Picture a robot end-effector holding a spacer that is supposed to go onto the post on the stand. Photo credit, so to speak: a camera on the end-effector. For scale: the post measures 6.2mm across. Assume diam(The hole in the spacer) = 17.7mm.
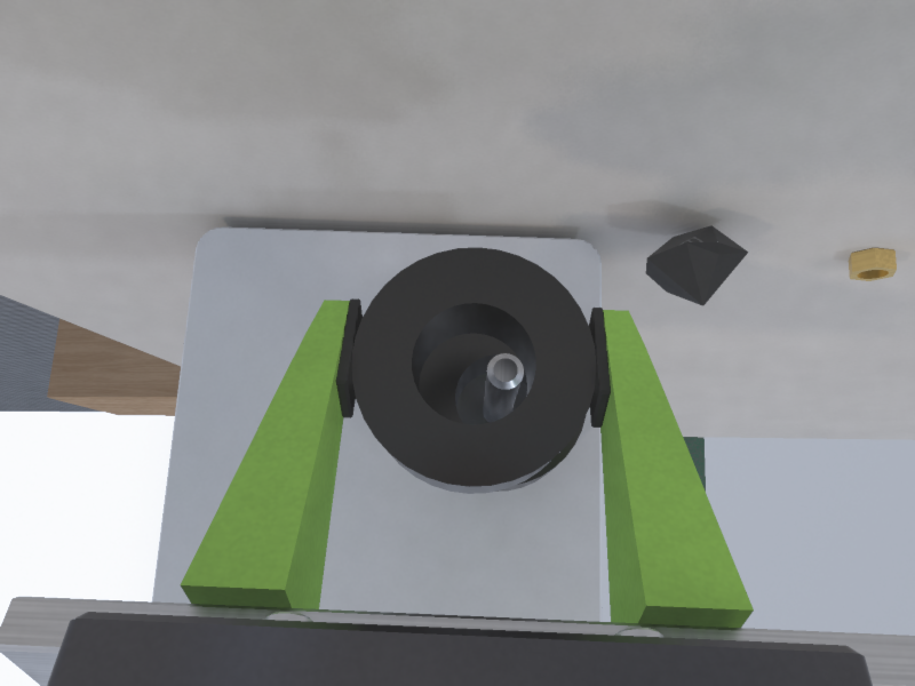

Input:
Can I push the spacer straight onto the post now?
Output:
Not yet. Shift the spacer 5.4 mm to the right. Then guide it straight on.
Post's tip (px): (505, 370)
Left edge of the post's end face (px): (493, 370)
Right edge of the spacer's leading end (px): (579, 385)
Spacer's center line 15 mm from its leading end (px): (473, 366)
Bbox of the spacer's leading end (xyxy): [367, 284, 578, 493]
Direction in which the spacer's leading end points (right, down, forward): [0.01, 0.24, 0.97]
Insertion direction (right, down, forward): [0.01, 0.24, 0.97]
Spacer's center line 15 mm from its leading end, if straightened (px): (473, 366)
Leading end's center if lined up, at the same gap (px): (506, 367)
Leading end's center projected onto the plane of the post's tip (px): (473, 388)
